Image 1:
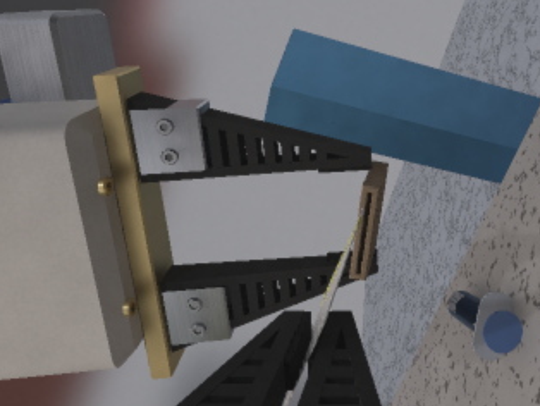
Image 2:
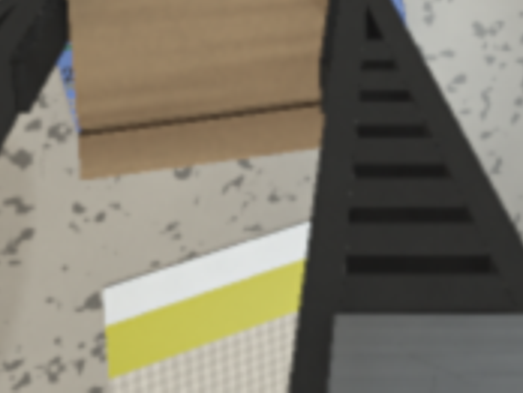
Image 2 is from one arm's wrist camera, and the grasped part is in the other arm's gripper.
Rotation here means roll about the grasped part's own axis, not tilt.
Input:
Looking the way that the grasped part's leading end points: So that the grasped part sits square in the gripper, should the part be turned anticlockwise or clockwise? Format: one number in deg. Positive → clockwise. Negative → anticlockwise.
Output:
-24.2

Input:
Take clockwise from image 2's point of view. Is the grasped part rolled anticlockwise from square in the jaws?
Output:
Yes

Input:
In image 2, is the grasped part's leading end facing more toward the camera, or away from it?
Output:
Toward

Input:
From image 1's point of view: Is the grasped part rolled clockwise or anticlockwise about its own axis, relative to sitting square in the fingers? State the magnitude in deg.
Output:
24.2 degrees clockwise
